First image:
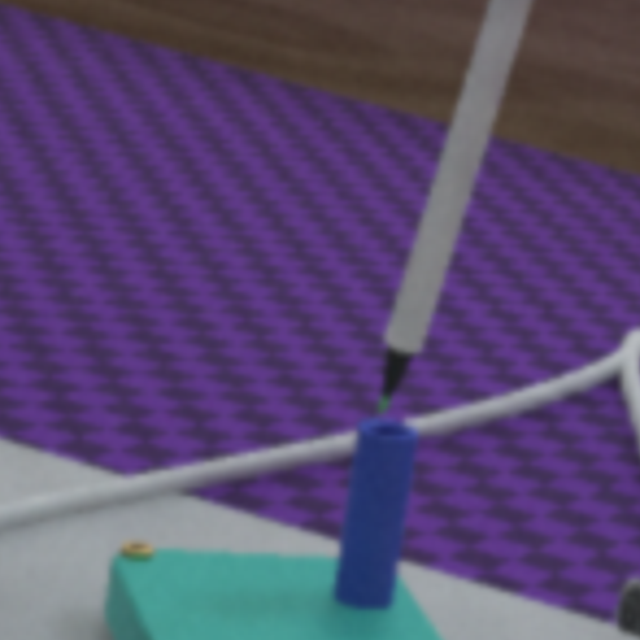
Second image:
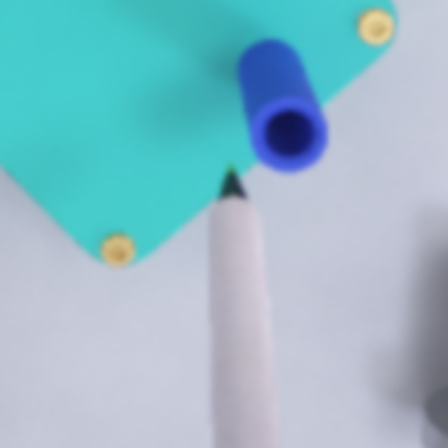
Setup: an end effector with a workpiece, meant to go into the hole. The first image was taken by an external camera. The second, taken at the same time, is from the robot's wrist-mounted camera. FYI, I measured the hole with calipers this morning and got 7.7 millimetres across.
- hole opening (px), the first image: (388, 428)
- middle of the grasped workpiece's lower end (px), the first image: (381, 413)
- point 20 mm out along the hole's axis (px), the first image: (403, 330)
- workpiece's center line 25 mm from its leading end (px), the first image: (417, 296)
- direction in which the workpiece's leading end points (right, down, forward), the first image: [-0.31, 0.90, 0.31]
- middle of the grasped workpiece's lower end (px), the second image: (230, 164)
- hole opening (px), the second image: (289, 135)
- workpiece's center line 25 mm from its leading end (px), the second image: (236, 264)
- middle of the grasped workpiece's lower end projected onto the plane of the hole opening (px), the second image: (228, 151)
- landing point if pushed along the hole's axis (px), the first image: (376, 441)

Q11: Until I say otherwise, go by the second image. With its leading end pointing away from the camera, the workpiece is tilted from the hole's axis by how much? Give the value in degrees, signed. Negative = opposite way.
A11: -9

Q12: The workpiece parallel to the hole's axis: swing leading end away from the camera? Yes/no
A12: yes

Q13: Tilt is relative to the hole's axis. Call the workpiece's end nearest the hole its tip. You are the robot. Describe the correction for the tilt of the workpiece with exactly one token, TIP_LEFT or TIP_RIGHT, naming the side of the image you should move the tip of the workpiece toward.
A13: TIP_LEFT

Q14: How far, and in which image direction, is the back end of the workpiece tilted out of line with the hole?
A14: 3° to the left

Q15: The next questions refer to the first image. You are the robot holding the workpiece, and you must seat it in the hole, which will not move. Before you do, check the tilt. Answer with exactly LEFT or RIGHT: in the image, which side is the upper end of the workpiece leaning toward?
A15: RIGHT

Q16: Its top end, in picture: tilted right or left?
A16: right
